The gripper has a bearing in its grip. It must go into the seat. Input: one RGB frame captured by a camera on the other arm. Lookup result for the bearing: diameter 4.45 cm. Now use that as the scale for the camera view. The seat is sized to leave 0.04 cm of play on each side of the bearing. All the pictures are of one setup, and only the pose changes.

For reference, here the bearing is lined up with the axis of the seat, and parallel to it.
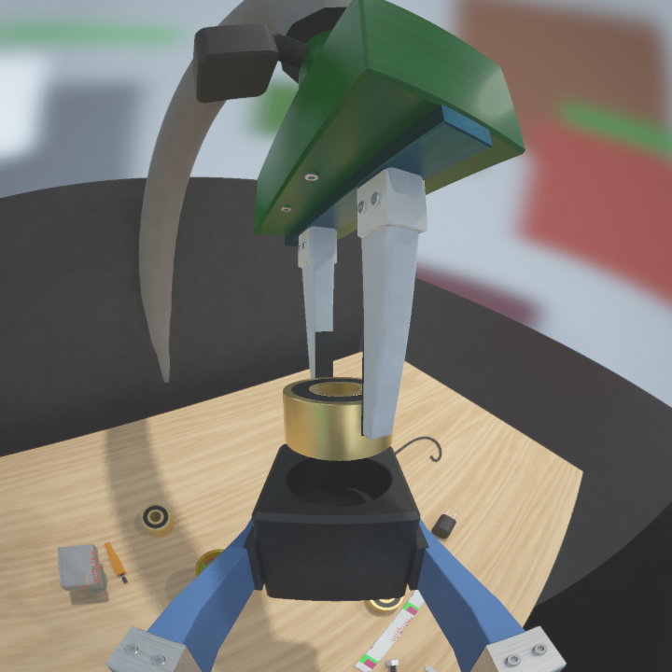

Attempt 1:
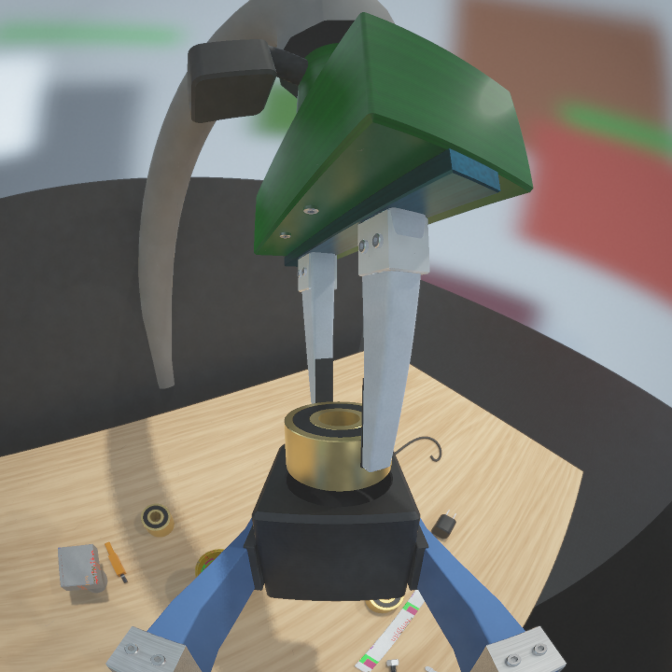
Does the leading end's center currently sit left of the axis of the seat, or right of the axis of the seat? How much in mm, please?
0.0 mm

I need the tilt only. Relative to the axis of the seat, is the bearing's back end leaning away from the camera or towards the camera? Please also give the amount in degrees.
Towards, 1°

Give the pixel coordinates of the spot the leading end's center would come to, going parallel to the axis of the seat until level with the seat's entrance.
(338, 475)

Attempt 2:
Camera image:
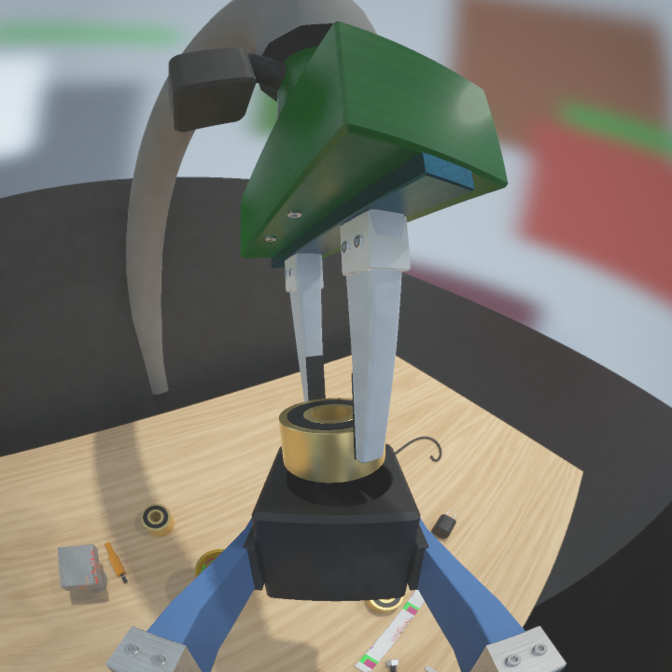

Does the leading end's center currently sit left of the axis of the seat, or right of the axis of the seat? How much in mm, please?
Left, 2.0 mm

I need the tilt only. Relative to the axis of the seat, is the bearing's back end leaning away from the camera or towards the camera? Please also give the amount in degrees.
Towards, 1°

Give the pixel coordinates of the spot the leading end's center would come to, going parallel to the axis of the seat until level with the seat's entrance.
(334, 470)

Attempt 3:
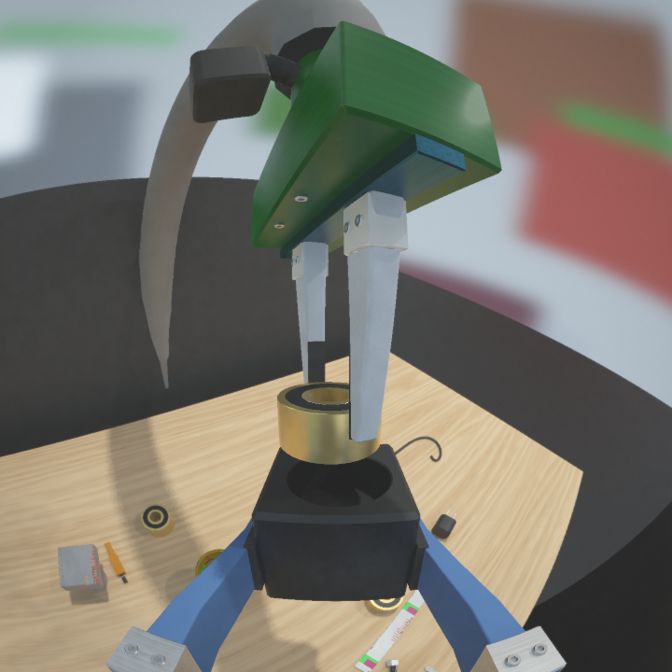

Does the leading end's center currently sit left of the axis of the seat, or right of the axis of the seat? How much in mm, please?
Left, 4.0 mm

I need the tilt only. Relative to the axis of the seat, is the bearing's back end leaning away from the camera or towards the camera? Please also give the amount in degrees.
Towards, 2°

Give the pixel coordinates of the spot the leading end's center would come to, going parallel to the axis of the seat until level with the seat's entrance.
(329, 467)

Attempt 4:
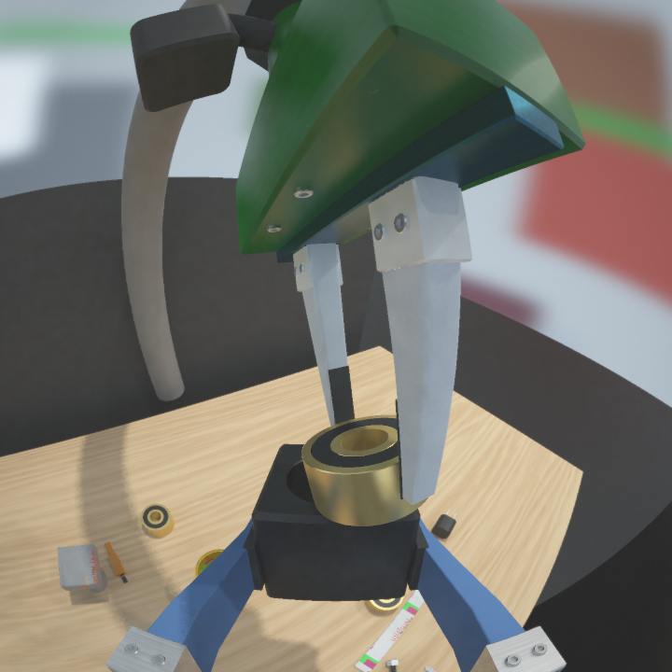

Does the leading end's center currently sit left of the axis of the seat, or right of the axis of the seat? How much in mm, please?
Right, 13.8 mm

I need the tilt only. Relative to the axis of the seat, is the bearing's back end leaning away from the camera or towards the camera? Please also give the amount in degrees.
Towards, 1°

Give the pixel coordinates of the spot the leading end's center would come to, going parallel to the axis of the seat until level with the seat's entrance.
(372, 500)

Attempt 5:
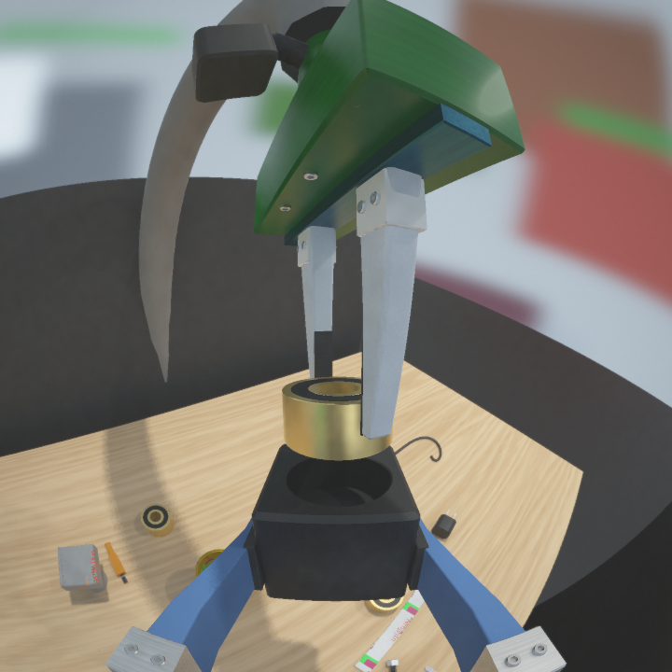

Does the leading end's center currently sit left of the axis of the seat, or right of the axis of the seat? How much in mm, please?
Left, 0.3 mm

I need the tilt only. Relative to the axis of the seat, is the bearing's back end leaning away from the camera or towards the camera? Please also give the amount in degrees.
0°

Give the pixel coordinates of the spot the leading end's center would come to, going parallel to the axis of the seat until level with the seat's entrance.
(338, 476)

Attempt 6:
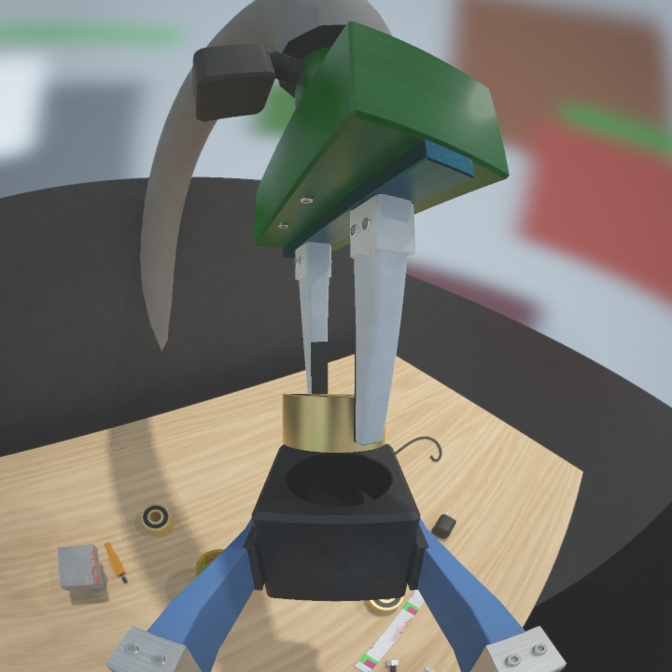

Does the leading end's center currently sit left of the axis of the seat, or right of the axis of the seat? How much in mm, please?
Left, 2.2 mm

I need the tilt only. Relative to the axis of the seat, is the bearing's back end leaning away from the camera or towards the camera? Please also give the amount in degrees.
Away, 14°

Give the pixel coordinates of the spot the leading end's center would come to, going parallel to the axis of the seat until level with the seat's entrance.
(333, 470)

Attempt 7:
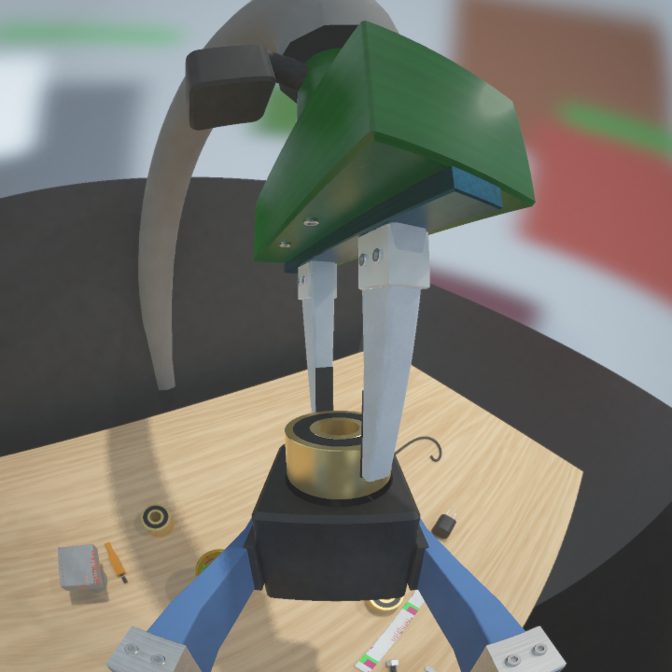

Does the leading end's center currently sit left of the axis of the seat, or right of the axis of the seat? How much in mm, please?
Right, 0.1 mm

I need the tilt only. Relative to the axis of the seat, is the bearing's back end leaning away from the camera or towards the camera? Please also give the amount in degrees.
0°

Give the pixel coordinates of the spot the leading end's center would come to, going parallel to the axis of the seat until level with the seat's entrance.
(339, 475)
